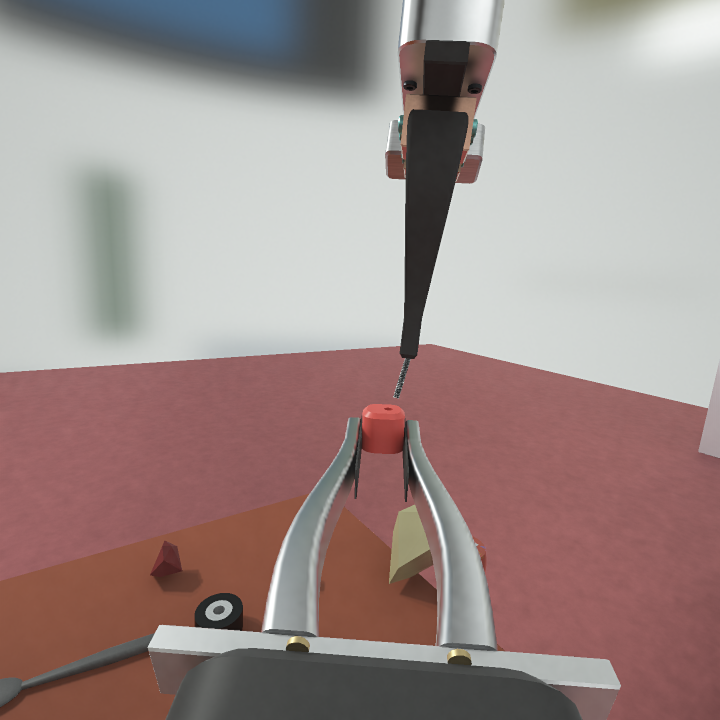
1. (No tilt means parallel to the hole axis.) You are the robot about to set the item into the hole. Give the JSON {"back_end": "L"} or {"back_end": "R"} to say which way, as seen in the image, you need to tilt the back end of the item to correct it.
{"back_end": "L"}
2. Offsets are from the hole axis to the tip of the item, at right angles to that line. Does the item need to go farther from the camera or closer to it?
Closer to the camera, by 9.1 mm.
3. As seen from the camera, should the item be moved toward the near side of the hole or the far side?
near
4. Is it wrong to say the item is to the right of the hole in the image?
No
